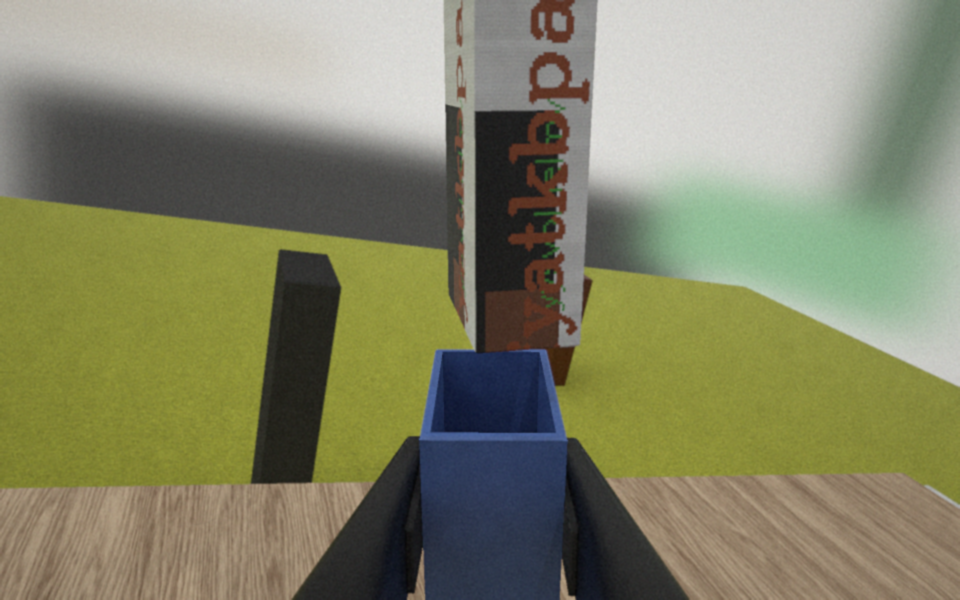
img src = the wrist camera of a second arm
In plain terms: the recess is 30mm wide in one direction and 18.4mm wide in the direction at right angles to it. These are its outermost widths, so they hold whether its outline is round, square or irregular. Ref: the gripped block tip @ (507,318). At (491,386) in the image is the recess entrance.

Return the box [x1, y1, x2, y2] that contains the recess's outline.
[430, 351, 556, 433]
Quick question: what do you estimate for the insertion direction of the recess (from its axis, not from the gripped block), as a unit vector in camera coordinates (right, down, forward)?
[0.00, 0.95, 0.32]
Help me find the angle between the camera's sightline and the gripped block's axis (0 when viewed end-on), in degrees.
70°
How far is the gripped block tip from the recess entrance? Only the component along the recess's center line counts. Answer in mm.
11.6 mm
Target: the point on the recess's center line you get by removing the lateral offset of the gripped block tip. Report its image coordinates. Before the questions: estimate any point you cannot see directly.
(492,322)
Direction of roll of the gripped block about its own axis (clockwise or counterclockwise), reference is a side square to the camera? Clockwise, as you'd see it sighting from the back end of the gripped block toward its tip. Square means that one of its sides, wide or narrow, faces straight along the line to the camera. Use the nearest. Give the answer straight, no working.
counterclockwise
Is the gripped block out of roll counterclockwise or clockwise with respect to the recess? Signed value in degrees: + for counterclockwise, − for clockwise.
11
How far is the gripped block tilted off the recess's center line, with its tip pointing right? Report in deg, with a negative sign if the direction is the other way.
0
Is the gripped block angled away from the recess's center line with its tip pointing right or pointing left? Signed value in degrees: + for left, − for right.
0
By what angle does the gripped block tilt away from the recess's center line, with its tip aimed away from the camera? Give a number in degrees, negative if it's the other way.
0
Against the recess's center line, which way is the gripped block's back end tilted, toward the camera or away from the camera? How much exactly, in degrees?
0°
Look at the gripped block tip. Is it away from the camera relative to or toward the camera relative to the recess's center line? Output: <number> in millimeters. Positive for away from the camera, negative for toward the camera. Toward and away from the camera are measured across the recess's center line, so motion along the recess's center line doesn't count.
1.8
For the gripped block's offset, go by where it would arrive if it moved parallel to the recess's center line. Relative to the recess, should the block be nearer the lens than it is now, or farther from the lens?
Nearer
